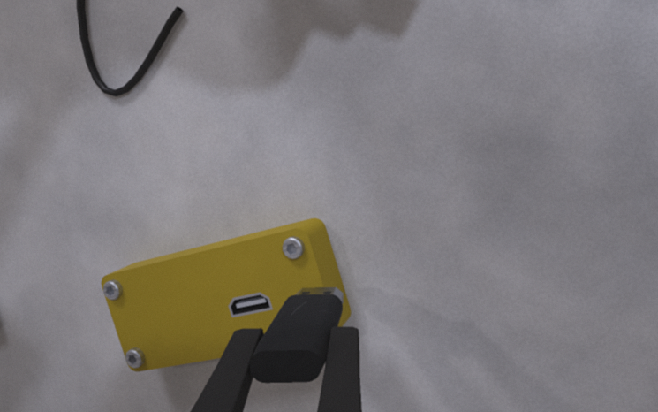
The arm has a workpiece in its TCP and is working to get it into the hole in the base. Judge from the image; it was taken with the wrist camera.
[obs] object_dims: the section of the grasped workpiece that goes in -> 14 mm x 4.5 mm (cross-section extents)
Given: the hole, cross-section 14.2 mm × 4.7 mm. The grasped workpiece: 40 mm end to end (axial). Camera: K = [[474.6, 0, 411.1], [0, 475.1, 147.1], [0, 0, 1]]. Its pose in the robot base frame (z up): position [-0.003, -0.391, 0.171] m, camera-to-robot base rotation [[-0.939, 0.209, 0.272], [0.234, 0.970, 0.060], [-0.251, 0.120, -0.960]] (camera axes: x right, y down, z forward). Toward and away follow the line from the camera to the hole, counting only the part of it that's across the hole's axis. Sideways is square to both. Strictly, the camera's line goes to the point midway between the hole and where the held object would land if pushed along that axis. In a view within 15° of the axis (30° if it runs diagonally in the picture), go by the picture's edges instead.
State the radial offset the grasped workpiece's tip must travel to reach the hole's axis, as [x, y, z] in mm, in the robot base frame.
[28.1, 1.6, 0.0]
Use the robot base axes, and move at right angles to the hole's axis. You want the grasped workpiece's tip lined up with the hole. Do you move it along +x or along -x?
+x
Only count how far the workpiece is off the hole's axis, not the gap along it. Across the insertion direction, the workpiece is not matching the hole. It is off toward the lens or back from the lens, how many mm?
Toward the lens, 25.7 mm.
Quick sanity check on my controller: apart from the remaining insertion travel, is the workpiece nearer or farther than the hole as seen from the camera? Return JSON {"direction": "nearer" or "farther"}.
{"direction": "nearer"}
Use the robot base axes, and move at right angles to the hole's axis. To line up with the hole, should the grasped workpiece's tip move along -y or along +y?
+y
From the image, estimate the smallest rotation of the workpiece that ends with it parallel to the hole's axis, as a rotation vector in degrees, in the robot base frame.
[1, 15, 0]
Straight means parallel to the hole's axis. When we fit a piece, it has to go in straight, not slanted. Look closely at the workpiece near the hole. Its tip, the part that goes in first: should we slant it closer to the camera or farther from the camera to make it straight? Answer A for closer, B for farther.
A
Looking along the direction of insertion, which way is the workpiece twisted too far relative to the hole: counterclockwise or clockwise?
clockwise
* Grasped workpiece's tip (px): (319, 294)
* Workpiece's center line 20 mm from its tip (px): (305, 324)
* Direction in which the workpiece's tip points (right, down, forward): [-0.01, -0.08, 1.00]
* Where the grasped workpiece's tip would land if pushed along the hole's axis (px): (326, 288)
